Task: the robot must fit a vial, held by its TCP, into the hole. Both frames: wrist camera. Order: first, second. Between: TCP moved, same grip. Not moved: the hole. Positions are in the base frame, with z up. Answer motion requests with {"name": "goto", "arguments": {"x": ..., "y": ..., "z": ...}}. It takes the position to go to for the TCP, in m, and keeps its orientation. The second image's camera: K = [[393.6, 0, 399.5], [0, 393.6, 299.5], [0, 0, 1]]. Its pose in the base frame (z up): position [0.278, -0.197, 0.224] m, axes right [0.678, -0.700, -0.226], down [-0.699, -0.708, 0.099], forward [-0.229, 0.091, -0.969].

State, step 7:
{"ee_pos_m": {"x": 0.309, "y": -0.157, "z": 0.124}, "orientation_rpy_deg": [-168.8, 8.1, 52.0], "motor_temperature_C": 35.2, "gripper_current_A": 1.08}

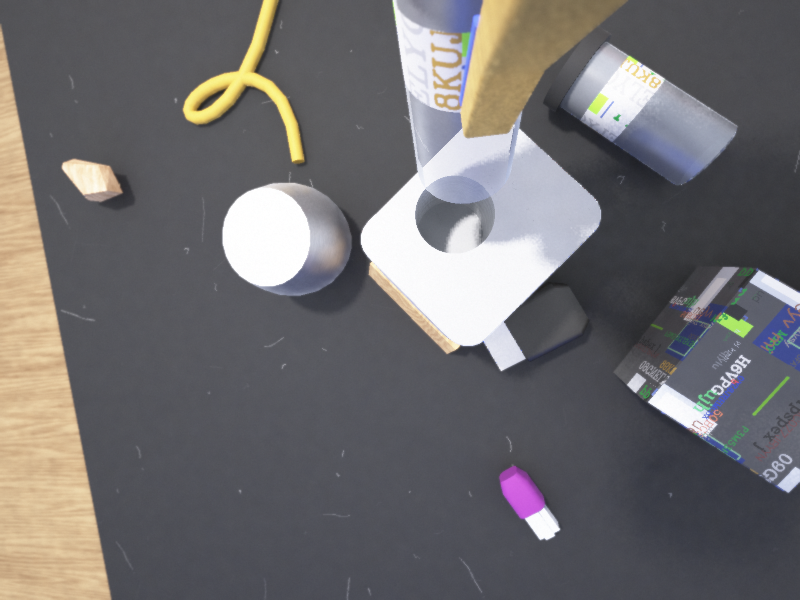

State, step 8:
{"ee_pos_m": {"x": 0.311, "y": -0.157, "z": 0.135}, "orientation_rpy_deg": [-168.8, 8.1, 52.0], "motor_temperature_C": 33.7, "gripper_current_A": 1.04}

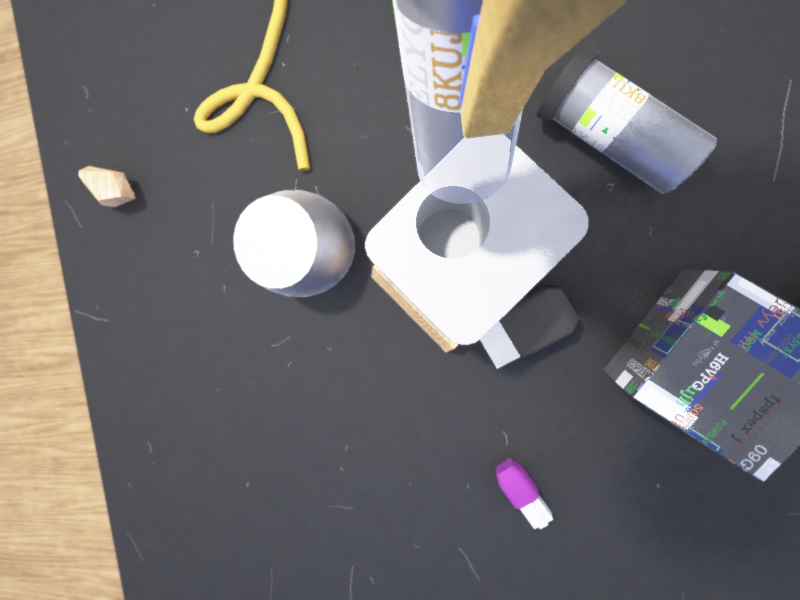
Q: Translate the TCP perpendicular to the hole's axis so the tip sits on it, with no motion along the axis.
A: {"name": "goto", "arguments": {"x": 0.304, "y": -0.162, "z": 0.137}}
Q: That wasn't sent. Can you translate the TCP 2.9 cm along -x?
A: {"name": "goto", "arguments": {"x": 0.282, "y": -0.157, "z": 0.135}}
